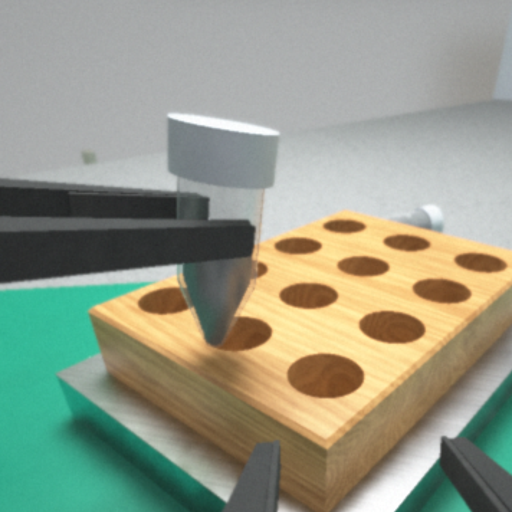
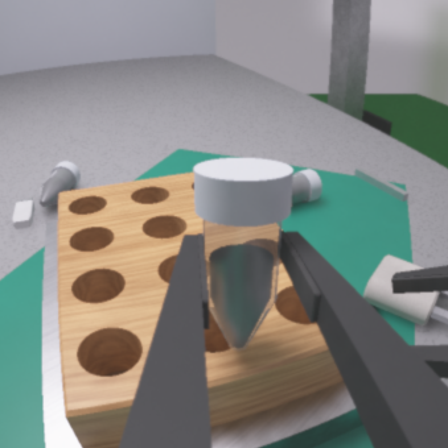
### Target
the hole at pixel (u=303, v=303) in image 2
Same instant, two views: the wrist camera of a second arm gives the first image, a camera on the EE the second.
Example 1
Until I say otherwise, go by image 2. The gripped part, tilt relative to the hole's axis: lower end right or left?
right
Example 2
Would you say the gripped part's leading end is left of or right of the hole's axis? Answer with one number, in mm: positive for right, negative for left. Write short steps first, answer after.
Lower end at [238, 345], hole at [303, 303]
Gap along the axis ≈ 4.0 mm
Pushed straight in, it lands at [237, 353]
Its miss has a component of 58.2 px left
Scale that way ≈ 2.65 px/mm
Offset = 58.2 / 2.65 = 22.0 mm
Answer: -22.0
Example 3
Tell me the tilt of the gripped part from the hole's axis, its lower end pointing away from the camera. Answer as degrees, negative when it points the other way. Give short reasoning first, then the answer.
If it were straight, the gripped part would be seen about 41° from end-on
It's seen about 51° from end-on
Its tail end leans 51 - 41 = 10° away from the camera, so its lower end points towards the camera
Answer: -10
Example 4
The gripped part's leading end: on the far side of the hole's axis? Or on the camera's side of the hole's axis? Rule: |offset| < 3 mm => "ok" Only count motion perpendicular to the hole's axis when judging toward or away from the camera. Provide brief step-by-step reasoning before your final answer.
Image 2: lower end at [238, 345], hole at [303, 303]
Image 1: lower end at [213, 343], hole at [325, 374]
Let g be the gap along the axis, d the offset away from image 2's camera, and s the offset to the right in image 2
s ≈ -21.9 mm
In image 2 it looks -18.5 mm out along the axis: 0.75 g + 0.66 d + 0.06 s = -18.5
In image 1 it looks -36.3 mm across the axis (right is positive): 0.93 d + 0.37 s = -36.3
Solving: g = 3.8 mm, d = -30.3 mm
Answer: camera's side
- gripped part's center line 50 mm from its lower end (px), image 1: [222, 175]
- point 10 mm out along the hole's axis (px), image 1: [326, 346]
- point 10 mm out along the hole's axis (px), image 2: [307, 284]
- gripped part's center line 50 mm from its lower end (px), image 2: [242, 208]
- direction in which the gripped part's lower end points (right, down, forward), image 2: [0.02, 0.96, 0.29]
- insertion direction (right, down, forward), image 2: [0.02, 0.89, 0.45]
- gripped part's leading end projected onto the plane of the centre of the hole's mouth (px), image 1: [215, 354]
